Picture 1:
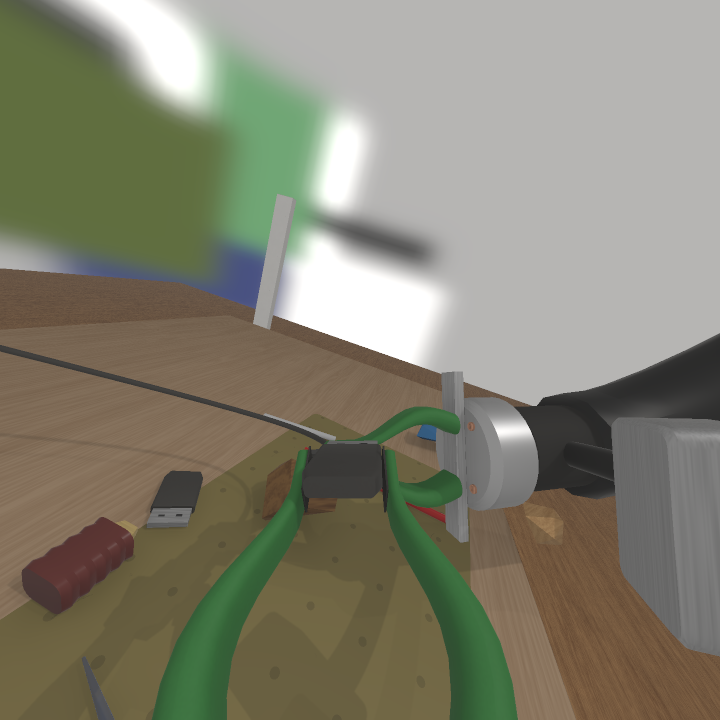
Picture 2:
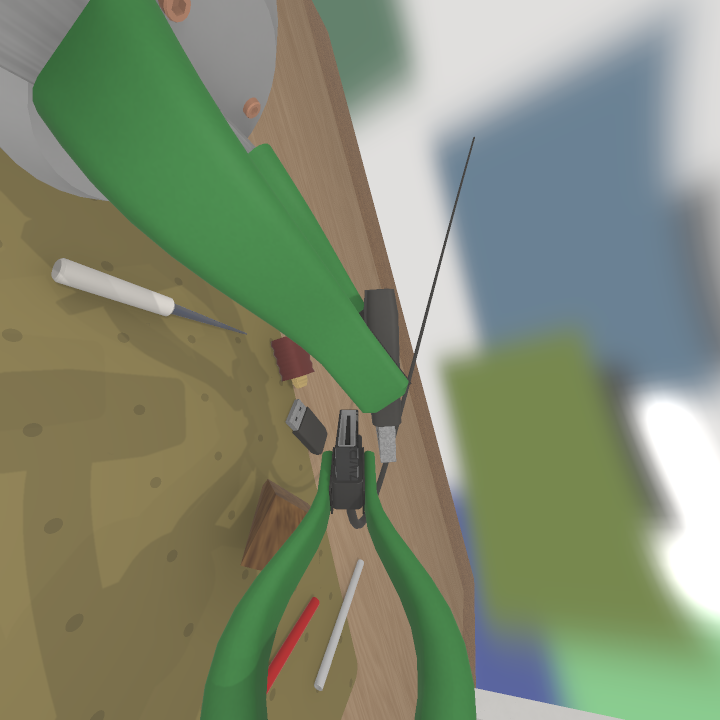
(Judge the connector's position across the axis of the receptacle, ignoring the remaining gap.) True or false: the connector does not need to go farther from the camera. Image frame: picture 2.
False
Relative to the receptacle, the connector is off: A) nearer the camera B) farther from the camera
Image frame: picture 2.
A
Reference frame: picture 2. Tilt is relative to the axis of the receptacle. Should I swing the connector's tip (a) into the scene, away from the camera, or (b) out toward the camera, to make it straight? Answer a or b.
a
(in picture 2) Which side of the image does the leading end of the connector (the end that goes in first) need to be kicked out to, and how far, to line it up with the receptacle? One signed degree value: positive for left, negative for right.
4°
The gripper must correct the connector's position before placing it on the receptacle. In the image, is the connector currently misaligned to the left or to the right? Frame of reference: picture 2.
To the right
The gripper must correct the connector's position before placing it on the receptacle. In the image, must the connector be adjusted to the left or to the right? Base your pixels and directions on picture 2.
To the left
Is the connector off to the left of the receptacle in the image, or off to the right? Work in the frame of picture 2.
It's off to the right.
